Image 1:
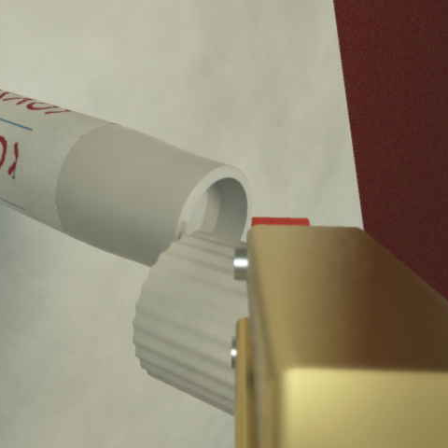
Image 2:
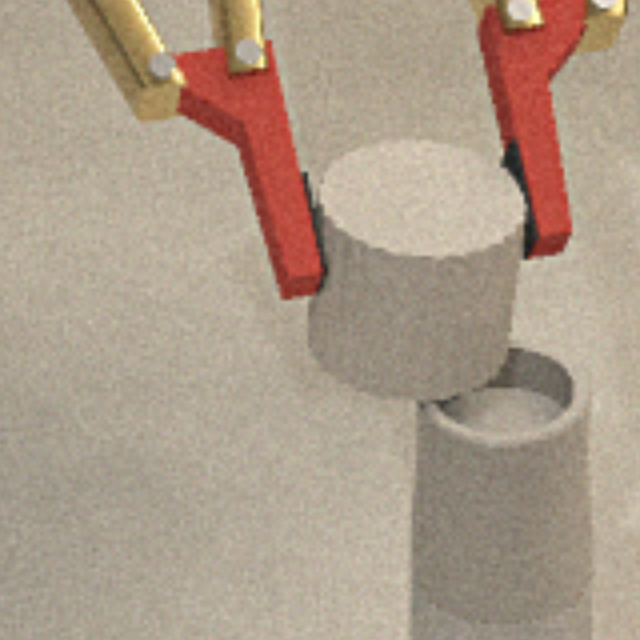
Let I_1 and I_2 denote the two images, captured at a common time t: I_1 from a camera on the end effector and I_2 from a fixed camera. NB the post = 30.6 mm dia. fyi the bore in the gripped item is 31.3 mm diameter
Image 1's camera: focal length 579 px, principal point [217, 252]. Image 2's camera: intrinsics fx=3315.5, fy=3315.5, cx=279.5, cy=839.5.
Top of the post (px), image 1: [217, 228]
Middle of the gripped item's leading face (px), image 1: [187, 305]
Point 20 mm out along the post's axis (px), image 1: [288, 255]
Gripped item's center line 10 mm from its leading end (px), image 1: [221, 318]
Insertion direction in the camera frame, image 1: [-0.79, -0.32, 0.52]
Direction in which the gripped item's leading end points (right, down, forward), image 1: [-0.80, -0.23, 0.56]
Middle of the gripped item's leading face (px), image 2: [407, 341]
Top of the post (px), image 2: [503, 389]
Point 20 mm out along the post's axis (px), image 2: [504, 295]
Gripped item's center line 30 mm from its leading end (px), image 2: [422, 197]
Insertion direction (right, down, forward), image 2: [0.04, 0.71, 0.70]
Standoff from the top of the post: 3 mm
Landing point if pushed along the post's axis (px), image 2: [407, 353]
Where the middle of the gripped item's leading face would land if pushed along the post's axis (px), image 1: [178, 301]
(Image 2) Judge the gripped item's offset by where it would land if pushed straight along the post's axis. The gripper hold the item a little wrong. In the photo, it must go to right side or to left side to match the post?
Right side
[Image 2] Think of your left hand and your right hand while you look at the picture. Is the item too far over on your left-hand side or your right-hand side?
It's too far over on the left-hand side.
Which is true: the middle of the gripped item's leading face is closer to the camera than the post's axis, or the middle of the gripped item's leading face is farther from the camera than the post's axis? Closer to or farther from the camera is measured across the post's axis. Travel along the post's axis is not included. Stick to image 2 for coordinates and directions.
Farther
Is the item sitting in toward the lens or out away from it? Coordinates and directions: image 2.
out
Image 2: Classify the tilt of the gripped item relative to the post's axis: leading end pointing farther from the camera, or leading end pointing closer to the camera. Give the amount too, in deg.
0°
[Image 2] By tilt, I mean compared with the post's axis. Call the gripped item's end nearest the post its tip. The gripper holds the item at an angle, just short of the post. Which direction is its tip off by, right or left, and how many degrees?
Left, 5 degrees
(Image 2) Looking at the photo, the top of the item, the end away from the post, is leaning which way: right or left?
right
